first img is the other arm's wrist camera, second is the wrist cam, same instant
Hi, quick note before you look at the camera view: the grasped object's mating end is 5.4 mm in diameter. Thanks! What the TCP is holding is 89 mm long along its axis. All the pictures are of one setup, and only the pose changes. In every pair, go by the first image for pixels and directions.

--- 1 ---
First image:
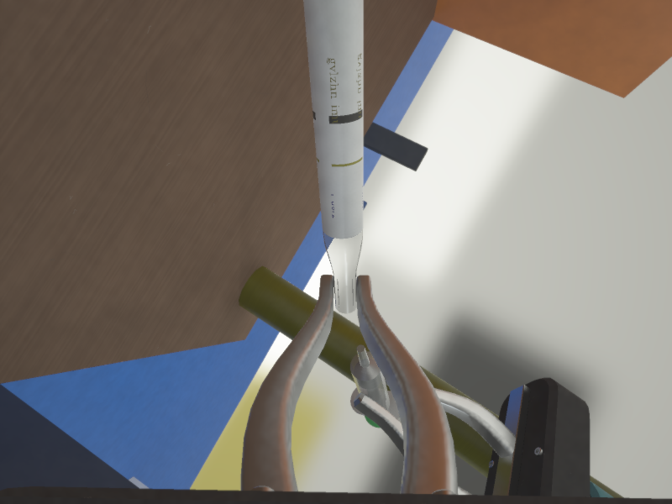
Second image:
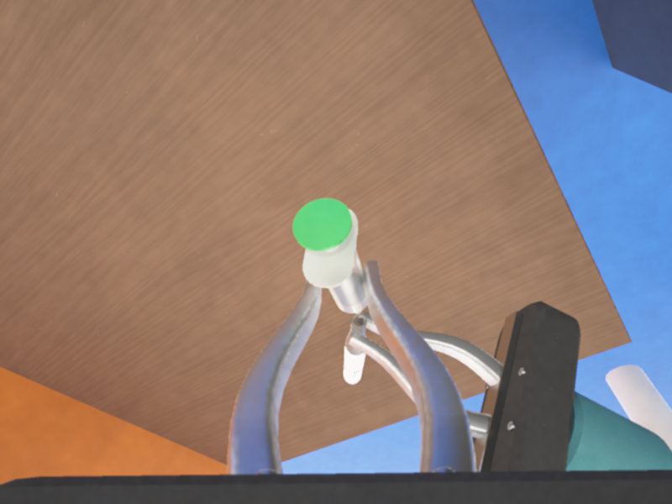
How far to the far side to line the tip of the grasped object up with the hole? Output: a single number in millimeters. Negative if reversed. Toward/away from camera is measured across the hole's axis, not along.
0.7
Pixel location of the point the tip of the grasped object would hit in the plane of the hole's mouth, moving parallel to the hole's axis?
[360, 306]

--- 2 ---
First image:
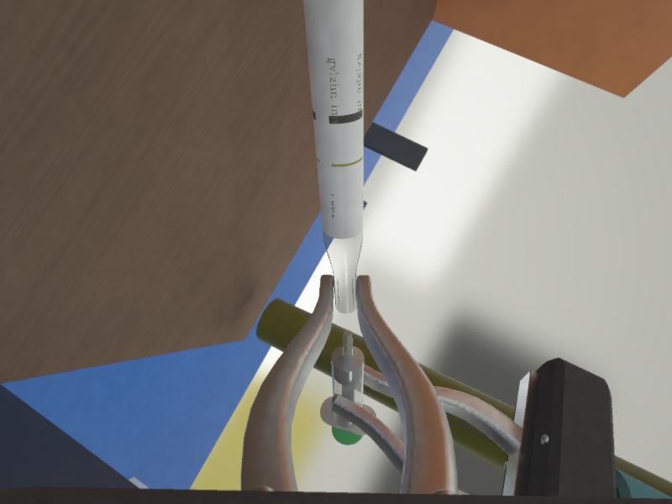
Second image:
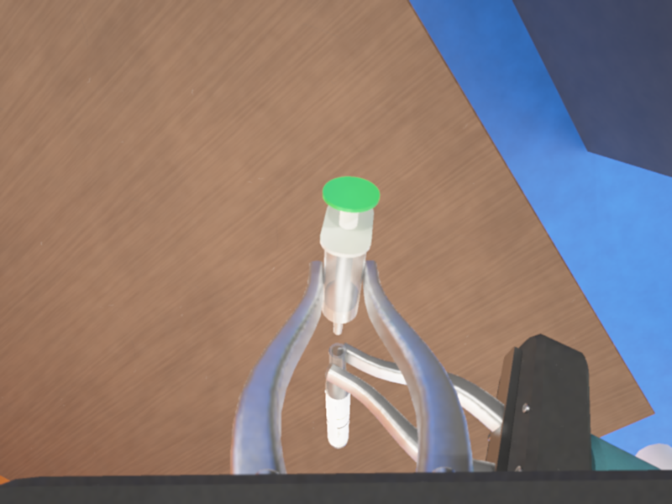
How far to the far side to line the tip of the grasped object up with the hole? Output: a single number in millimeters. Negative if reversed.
0.0
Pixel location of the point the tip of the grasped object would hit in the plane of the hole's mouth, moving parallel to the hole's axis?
[346, 305]

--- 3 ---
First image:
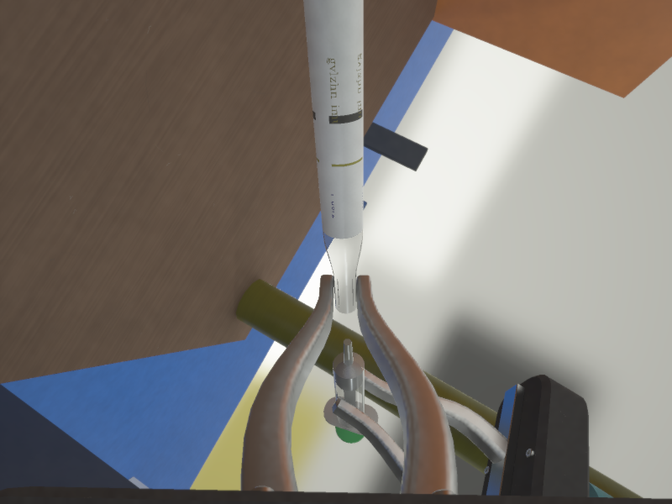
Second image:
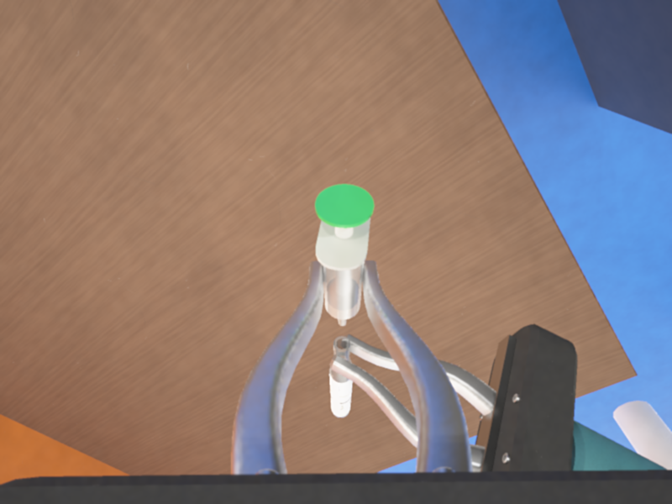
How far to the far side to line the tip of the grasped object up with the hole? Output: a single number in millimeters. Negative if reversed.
0.0
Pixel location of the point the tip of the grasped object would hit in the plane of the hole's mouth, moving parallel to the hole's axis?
[346, 305]

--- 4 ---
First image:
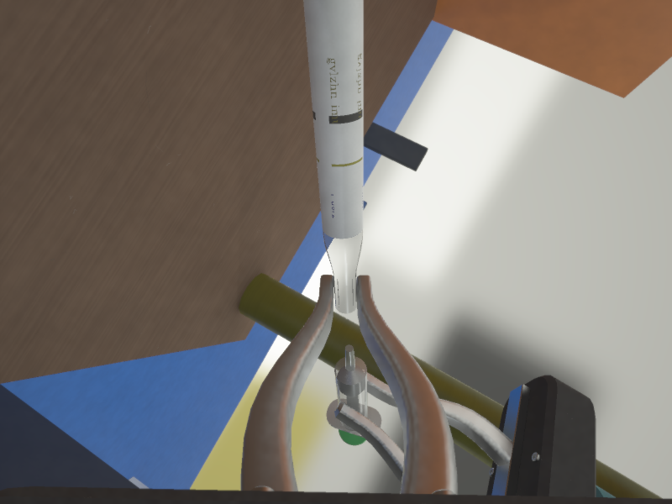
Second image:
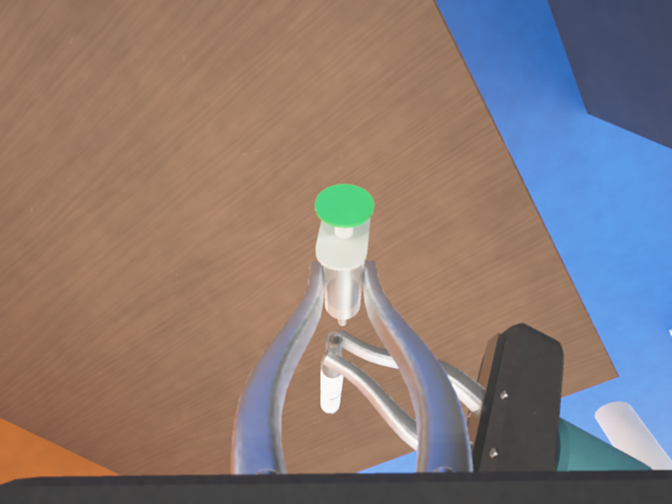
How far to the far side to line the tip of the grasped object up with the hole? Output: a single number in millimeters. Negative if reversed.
4.5
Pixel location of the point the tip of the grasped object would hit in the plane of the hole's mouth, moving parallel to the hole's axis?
[347, 312]

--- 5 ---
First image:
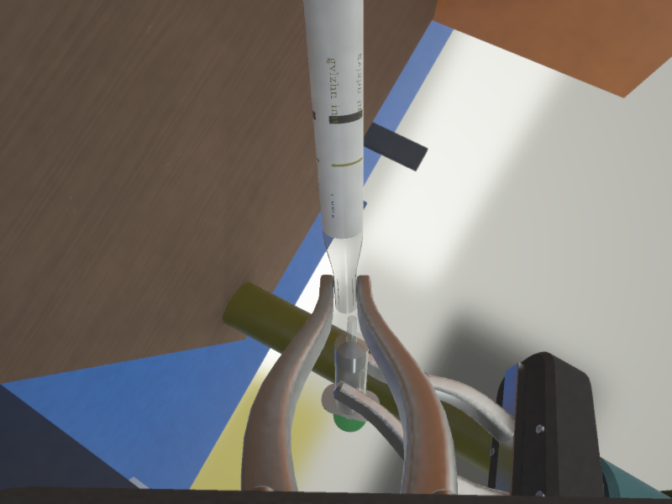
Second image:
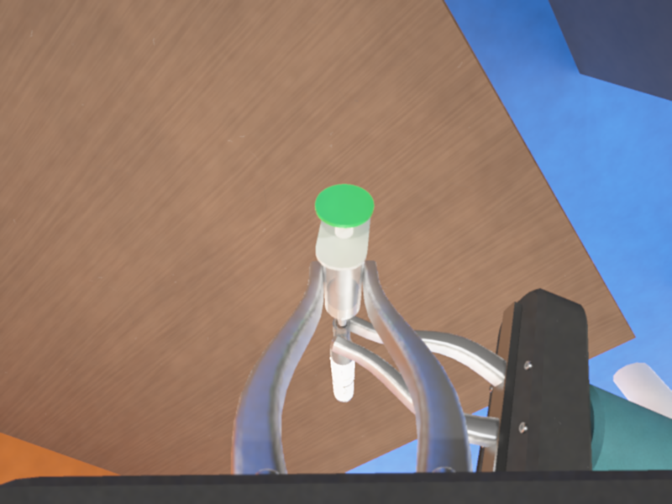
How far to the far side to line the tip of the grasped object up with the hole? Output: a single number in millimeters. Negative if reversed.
1.7
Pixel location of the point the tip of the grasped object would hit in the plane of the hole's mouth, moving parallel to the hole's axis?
[351, 308]

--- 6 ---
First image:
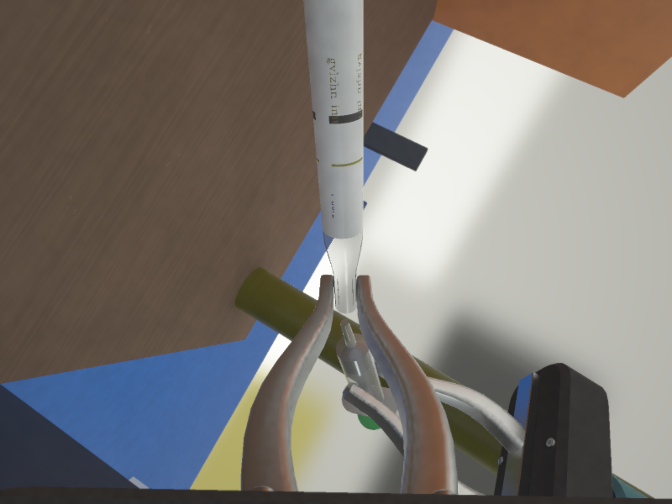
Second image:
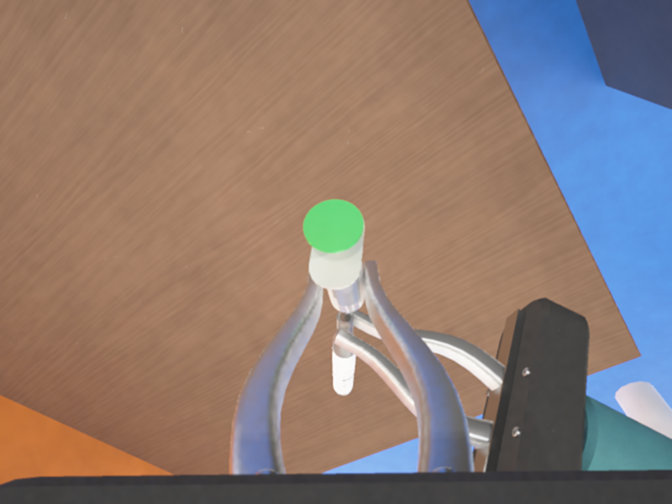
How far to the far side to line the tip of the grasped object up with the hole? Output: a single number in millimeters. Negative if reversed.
2.1
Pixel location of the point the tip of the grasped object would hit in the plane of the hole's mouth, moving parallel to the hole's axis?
[343, 309]
